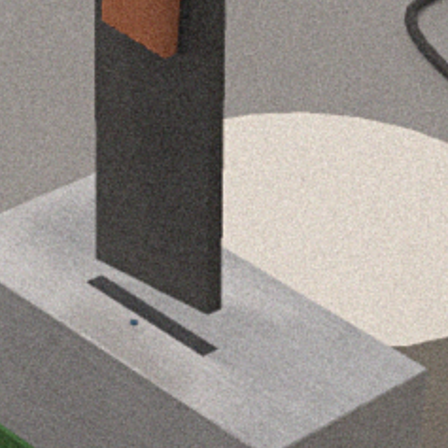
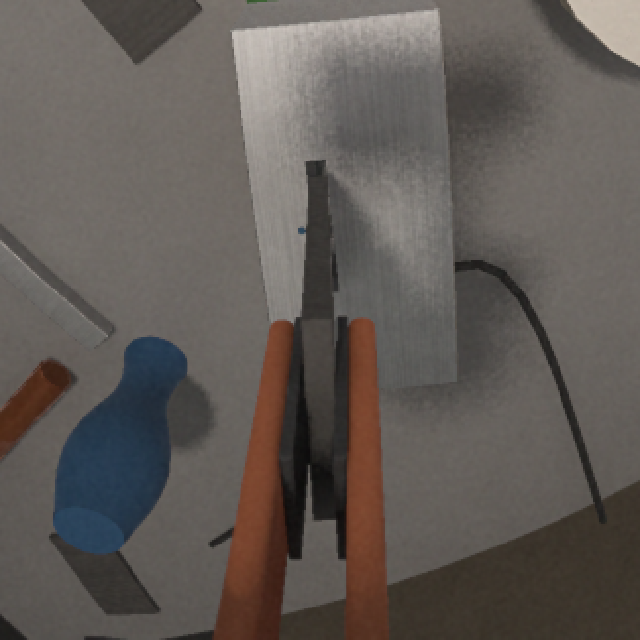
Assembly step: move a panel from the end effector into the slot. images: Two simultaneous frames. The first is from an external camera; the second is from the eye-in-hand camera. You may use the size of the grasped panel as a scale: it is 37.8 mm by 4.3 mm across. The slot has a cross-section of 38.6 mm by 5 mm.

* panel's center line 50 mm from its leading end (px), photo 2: (322, 338)
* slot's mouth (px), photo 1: (151, 314)
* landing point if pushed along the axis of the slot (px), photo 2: (323, 233)

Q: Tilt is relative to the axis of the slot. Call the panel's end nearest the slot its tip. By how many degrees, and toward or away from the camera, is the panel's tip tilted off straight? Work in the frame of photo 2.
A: 8 degrees, away from the camera.

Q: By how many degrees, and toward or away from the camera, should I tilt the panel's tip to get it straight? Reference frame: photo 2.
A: 8 degrees, toward the camera.
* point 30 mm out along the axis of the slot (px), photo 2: (318, 287)
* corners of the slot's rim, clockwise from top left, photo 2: (305, 161), (325, 159), (339, 292), (320, 293)
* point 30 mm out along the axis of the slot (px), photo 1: (159, 200)
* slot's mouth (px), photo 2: (322, 229)

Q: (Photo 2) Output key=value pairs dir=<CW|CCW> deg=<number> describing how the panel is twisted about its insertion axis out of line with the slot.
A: dir=CW deg=3

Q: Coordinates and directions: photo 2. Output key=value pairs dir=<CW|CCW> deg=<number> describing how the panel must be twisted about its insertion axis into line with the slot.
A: dir=CCW deg=3
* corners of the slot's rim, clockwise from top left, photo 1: (85, 281), (101, 274), (219, 348), (202, 357)

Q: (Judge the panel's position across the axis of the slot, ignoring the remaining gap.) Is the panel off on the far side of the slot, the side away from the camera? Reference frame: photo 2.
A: Yes

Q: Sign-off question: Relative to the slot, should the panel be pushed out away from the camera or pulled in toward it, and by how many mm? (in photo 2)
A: In toward the camera, 1.3 mm
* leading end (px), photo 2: (322, 249)
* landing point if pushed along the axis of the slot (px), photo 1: (154, 317)
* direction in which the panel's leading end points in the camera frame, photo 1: [-0.03, 0.94, 0.34]
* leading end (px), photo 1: (157, 284)

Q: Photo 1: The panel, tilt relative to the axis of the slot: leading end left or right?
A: right
